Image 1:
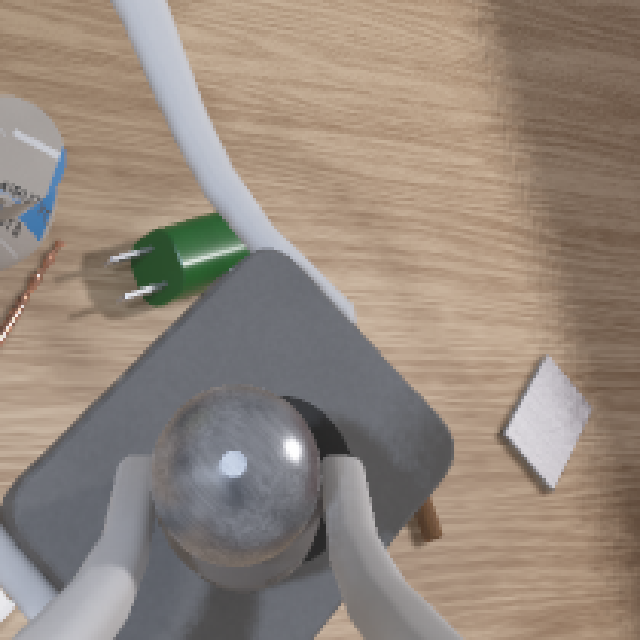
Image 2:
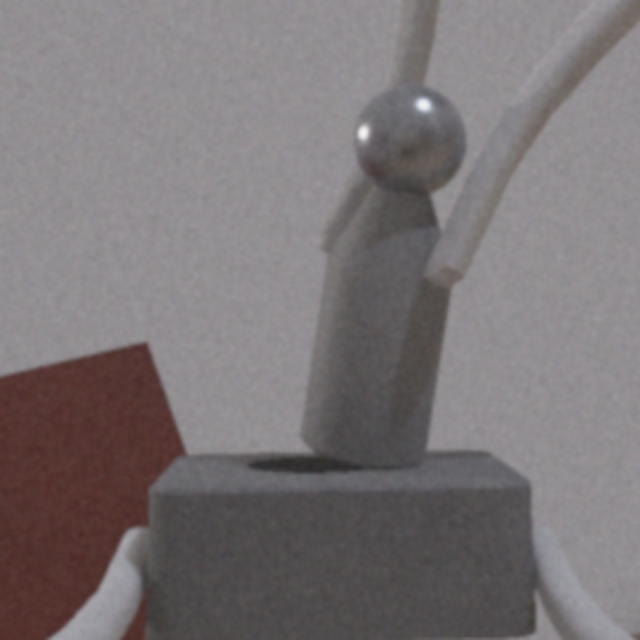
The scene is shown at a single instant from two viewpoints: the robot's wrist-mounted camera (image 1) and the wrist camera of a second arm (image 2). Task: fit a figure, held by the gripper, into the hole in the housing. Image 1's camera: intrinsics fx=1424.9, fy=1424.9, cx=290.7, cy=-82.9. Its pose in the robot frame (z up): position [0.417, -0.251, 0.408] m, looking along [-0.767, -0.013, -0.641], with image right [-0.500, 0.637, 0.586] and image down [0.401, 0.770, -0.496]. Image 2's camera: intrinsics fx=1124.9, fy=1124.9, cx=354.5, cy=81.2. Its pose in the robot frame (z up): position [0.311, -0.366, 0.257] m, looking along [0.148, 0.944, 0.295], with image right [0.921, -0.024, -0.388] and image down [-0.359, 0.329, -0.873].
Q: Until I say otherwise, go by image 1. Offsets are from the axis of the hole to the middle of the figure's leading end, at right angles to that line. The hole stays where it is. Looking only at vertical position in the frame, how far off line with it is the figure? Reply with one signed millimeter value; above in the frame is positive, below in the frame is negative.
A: -4 mm

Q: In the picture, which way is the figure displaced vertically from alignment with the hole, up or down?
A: Down

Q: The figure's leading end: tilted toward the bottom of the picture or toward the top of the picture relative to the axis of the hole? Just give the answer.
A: Down

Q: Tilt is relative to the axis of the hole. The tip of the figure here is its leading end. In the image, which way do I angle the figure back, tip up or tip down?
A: Tip up

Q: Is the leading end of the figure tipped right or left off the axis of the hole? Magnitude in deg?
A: Right, 15°

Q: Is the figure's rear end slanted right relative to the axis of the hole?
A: No
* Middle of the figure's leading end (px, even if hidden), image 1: (244, 511)
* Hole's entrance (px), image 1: (278, 479)
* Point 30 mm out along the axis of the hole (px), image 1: (354, 462)
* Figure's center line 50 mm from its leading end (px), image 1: (233, 465)
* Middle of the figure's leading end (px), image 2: (362, 446)
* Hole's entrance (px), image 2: (318, 464)
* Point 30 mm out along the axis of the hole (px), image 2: (317, 246)
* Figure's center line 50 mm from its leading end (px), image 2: (417, 91)
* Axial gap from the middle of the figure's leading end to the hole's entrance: 2 mm
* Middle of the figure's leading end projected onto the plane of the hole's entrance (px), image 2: (362, 464)
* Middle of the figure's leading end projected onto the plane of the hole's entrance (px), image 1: (239, 512)

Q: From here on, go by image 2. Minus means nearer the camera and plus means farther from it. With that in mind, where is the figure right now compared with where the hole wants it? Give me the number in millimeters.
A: -1 mm

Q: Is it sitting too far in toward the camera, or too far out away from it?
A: Too far in toward the camera
